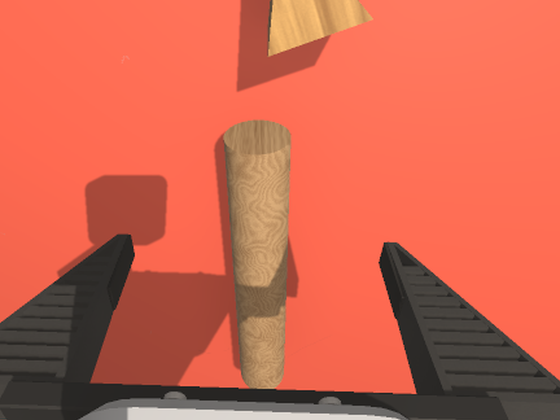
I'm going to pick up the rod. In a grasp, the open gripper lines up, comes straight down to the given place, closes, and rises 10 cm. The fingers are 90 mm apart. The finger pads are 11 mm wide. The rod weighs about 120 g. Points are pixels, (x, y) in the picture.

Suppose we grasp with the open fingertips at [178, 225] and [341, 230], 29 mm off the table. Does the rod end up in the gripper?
No
